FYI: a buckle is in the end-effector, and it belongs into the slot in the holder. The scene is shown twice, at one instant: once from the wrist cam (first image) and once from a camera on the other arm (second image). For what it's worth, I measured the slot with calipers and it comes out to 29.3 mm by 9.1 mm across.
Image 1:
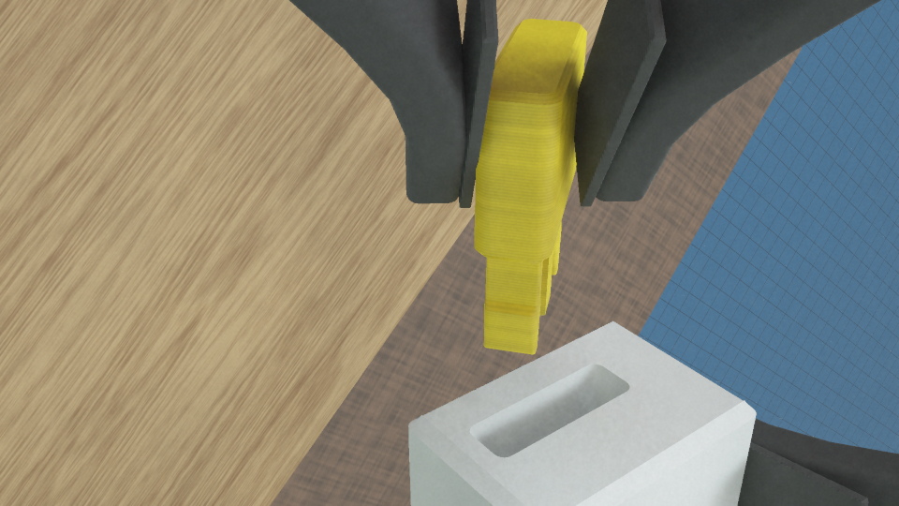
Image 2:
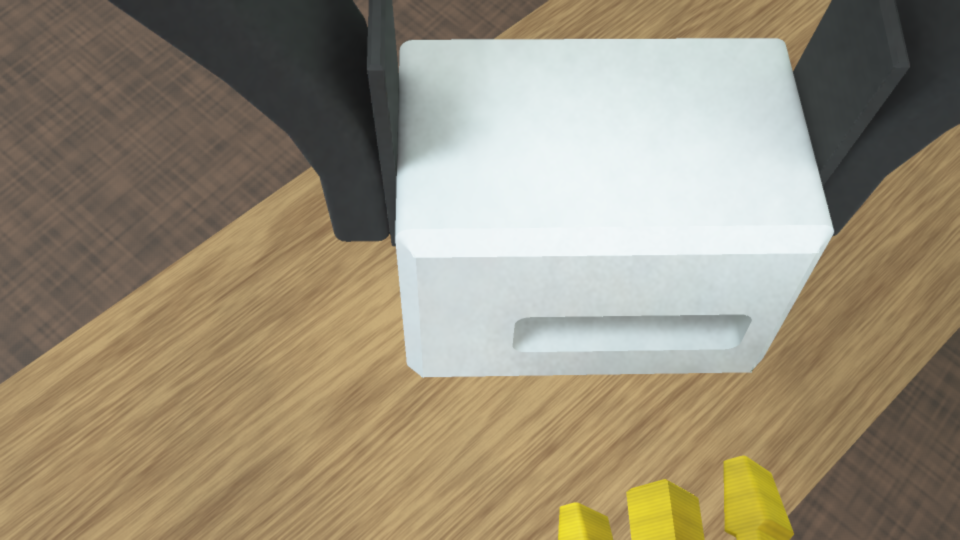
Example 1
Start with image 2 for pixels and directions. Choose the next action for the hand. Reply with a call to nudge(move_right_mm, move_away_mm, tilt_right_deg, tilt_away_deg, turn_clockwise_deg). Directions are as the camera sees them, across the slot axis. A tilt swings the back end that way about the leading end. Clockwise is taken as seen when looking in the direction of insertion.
nudge(-1.5, -5.6, 0, 1, 39)
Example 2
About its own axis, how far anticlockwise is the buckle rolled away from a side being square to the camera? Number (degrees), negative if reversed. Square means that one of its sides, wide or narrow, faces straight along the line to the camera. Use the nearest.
27
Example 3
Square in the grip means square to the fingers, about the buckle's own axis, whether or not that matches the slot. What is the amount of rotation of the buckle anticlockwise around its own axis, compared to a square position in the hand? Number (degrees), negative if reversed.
-17
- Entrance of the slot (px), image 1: [552, 407]
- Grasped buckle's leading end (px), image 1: [523, 304]
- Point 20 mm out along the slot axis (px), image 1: [559, 305]
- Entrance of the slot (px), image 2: [630, 333]
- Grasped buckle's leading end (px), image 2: [662, 491]
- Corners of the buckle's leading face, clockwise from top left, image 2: [557, 507], [744, 454], [773, 474], [591, 522]
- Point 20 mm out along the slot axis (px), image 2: [648, 487]
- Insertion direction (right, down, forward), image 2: [-0.03, -0.85, 0.53]
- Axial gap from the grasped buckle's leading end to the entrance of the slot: 19 mm
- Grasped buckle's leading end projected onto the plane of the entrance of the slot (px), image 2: [644, 352]
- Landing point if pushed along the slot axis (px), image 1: [519, 398]
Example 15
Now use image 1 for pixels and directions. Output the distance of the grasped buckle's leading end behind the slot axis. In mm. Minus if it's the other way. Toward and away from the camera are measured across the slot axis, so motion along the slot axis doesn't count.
2
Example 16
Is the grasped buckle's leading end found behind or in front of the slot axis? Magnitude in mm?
2 mm behind
